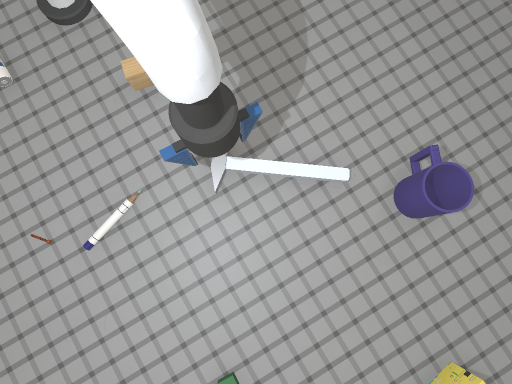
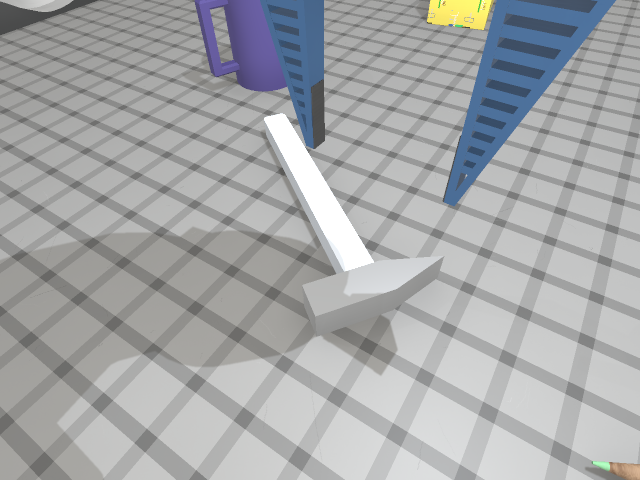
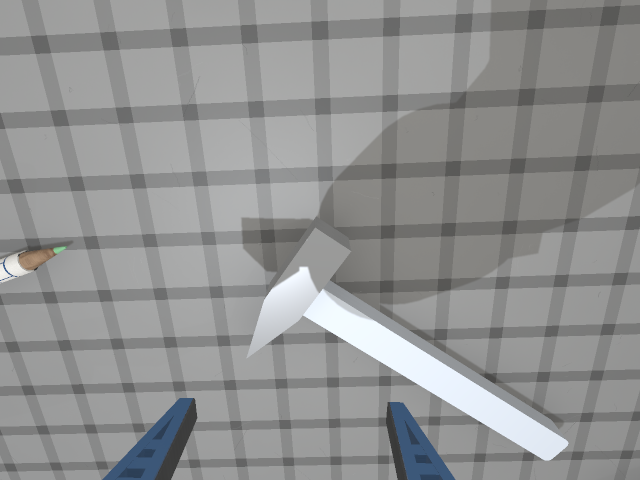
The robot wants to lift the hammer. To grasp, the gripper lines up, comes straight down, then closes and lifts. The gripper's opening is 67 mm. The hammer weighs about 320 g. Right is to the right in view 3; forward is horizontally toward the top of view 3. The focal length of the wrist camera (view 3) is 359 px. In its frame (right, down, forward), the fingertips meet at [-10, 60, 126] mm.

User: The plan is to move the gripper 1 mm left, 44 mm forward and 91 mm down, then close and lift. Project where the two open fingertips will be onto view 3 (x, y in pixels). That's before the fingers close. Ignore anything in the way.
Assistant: [241, 219] and [362, 221]

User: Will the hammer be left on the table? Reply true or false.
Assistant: true

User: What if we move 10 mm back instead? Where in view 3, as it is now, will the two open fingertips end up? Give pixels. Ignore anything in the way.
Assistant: [199, 429] and [385, 433]

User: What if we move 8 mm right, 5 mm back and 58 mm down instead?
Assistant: [252, 329] and [383, 331]

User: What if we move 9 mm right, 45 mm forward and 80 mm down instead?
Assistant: [255, 223] and [383, 225]

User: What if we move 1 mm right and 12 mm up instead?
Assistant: [185, 435] and [394, 439]

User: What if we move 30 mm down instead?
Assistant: [219, 355] and [375, 358]

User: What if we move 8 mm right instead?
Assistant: [219, 408] and [409, 412]
